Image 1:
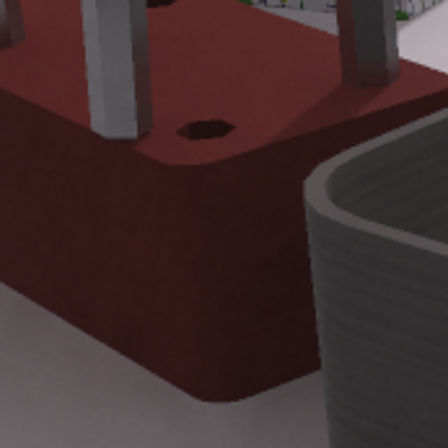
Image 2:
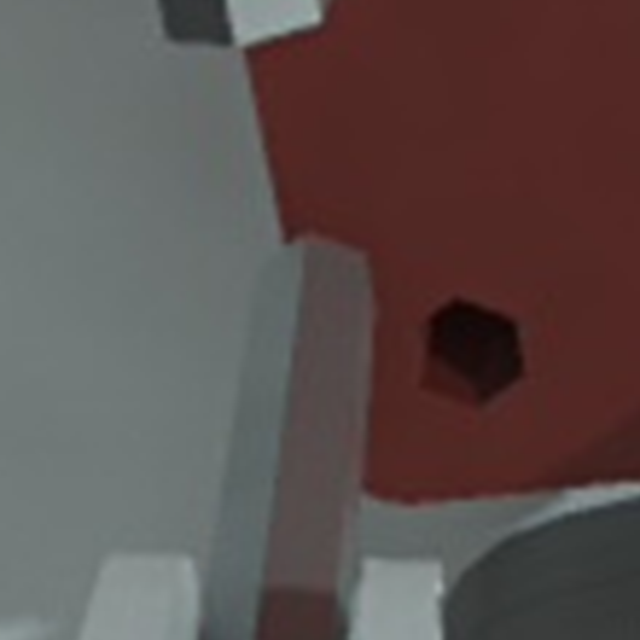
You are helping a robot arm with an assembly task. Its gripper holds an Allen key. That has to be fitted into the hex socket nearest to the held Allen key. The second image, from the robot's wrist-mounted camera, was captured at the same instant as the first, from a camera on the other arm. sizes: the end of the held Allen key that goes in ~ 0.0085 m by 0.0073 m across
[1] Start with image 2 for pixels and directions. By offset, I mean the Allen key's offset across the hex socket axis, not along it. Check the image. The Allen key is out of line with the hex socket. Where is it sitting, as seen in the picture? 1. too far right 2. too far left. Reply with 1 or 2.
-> 2
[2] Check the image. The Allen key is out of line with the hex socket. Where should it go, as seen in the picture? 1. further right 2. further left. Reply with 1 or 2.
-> 1
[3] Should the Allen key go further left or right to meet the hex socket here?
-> right
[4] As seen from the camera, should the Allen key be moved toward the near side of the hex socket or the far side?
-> far
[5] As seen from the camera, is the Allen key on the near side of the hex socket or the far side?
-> near
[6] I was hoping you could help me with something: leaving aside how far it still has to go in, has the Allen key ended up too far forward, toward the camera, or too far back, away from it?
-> forward
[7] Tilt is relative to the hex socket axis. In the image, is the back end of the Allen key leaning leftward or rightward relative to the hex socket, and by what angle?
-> Rightward, 4.6°
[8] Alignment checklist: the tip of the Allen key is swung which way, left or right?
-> left
